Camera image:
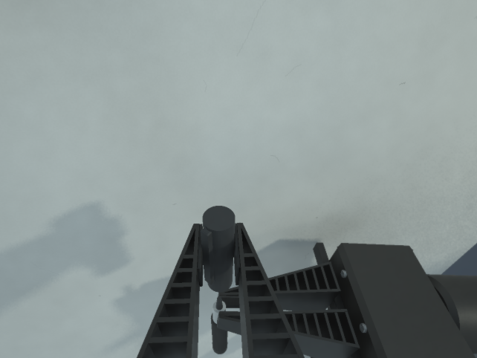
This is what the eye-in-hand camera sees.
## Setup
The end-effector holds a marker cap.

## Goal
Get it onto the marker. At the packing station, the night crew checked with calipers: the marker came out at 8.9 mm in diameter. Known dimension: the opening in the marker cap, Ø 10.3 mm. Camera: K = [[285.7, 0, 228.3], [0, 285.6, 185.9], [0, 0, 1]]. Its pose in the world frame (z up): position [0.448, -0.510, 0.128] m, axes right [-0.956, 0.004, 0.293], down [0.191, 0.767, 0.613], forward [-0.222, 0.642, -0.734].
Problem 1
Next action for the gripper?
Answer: It's lined up and straight, so slide it straight on.
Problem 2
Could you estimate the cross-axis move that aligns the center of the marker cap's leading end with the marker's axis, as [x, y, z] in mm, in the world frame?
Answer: [0.4, 0.0, -0.2]
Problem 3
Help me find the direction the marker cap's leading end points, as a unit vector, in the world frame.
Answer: [0.00, 1.00, -0.07]
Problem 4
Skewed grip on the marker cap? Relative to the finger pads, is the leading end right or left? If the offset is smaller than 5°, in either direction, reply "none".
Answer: none
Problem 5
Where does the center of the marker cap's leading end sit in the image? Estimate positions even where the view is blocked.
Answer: x=219, y=280
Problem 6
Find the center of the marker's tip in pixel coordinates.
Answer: x=219, y=298
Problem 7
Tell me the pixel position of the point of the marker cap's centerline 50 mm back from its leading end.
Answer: x=218, y=221
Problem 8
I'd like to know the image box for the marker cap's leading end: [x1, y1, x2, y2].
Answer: [207, 269, 232, 292]
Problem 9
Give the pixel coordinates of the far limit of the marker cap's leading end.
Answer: x=219, y=269
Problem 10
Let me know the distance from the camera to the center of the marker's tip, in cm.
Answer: 18.1 cm
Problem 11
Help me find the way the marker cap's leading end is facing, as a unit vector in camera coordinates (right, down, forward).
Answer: [-0.01, 0.72, 0.69]
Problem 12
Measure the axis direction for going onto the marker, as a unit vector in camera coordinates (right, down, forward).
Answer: [-0.02, 0.72, 0.69]
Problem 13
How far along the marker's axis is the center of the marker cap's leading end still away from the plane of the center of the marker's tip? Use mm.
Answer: 22 mm
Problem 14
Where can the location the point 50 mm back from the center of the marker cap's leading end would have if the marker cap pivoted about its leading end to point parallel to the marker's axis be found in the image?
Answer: x=219, y=221
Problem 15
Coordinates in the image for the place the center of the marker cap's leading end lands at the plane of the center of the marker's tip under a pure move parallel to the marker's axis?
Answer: x=220, y=298
